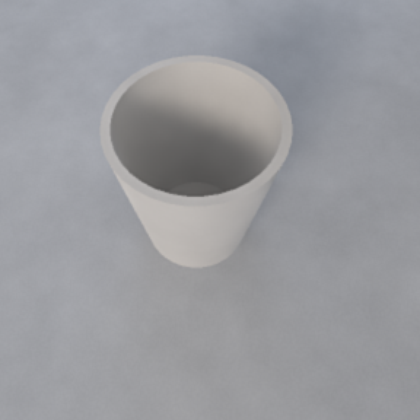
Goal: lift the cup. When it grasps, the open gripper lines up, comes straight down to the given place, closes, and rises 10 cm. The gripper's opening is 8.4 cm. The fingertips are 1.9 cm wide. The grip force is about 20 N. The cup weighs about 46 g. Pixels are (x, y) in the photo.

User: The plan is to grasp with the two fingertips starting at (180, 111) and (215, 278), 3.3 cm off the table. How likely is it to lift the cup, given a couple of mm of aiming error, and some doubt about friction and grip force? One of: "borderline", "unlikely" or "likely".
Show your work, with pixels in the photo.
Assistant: Way in: clear.
The fingers overlap it by 4.3 cm from their tips.
Width at the pads: 6.6 cm
Once gripped, the pads press on it head-on.
Weight: about 46 g
Center of mass: (195, 182), 0.0 cm horizontally from the middle of where it's gripped
The pads can hold that.
Answer: likely
